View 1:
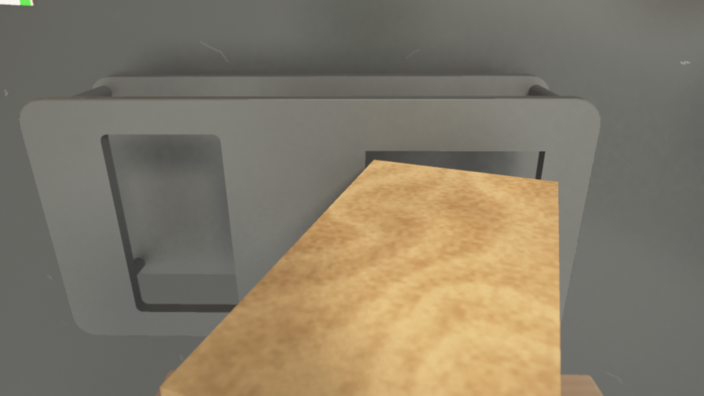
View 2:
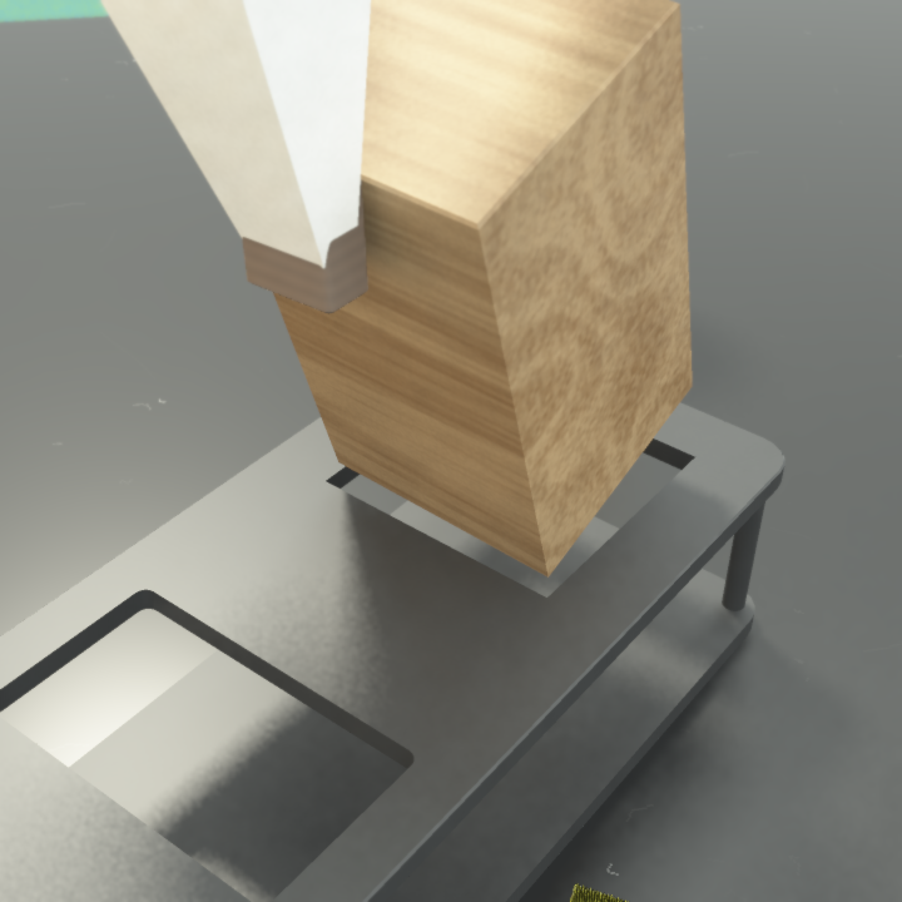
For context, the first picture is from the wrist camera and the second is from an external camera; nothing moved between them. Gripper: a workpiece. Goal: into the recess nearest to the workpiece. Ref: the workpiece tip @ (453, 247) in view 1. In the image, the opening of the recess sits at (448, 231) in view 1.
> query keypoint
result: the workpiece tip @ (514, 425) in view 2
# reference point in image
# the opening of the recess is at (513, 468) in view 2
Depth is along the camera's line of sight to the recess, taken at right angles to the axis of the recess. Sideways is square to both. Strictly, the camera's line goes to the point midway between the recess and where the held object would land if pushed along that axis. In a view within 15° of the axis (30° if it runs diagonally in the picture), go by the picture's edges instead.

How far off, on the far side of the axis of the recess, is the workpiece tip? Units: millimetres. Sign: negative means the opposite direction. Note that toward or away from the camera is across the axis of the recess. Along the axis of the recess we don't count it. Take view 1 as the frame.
-0.1

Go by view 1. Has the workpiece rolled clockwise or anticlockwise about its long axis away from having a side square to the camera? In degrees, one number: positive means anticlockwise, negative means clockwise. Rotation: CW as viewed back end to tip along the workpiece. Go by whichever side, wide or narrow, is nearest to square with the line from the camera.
12

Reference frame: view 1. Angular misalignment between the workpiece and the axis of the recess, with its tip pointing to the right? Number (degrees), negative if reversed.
19

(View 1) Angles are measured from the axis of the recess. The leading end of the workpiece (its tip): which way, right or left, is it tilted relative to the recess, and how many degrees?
Right, 19°
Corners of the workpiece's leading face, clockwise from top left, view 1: (376, 161), (555, 182), (528, 331), (375, 297)
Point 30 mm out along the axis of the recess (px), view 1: (468, 284)
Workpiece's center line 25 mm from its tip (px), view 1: (435, 297)
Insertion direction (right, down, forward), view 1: [0.02, -0.39, 0.92]
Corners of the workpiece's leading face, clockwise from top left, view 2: (486, 296), (688, 388), (547, 575), (342, 462)
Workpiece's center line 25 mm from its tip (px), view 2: (498, 343)
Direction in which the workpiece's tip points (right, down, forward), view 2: [0.15, 0.57, 0.81]
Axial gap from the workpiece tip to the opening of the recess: 10.6 mm
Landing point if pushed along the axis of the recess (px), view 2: (512, 469)
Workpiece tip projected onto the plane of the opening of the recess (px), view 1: (447, 231)

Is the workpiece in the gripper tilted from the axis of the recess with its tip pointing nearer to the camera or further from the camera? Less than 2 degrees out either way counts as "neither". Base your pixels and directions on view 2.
Further

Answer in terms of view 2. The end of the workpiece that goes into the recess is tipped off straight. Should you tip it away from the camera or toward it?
toward
